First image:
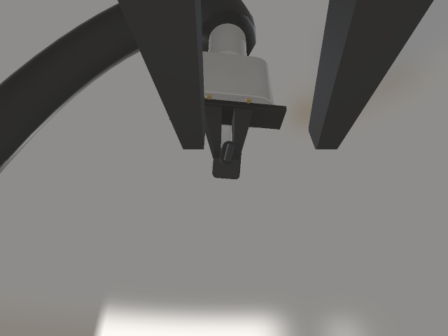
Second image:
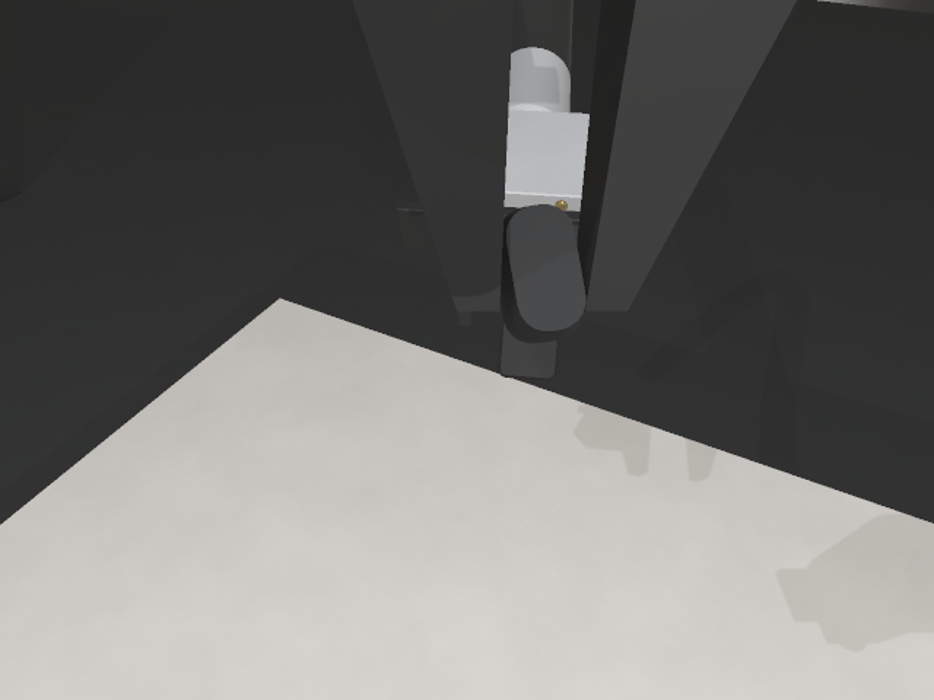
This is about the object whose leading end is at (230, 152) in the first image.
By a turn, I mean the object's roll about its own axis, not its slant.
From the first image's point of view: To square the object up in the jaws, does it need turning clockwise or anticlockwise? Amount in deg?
anticlockwise, 10 deg

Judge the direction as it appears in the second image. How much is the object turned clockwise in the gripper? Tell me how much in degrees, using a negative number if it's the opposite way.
-10

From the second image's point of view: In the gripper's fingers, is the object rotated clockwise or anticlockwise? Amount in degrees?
anticlockwise, 10 deg
